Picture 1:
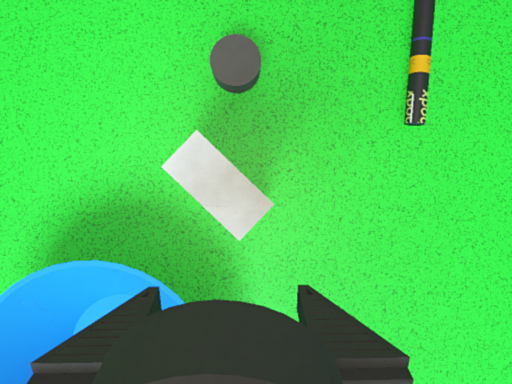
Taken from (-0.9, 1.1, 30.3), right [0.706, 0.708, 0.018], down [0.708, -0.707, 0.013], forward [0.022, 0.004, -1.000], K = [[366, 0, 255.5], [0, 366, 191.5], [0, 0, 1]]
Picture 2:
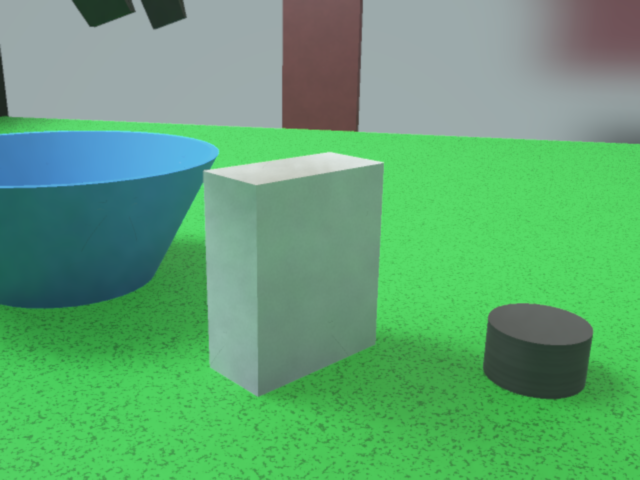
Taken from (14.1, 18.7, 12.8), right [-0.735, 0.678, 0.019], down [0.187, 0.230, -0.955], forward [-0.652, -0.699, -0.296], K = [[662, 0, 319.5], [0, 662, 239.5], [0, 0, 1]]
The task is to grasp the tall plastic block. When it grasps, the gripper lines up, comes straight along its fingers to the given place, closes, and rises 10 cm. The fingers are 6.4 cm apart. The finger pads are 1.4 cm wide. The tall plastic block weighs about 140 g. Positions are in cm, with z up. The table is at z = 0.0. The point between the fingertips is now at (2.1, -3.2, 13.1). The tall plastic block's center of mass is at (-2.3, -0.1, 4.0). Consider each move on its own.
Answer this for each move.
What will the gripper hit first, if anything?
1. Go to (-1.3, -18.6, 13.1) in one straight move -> Nothing
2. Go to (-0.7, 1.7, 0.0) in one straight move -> The tall plastic block
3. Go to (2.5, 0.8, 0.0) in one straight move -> The tall plastic block
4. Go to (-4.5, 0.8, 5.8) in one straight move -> The tall plastic block
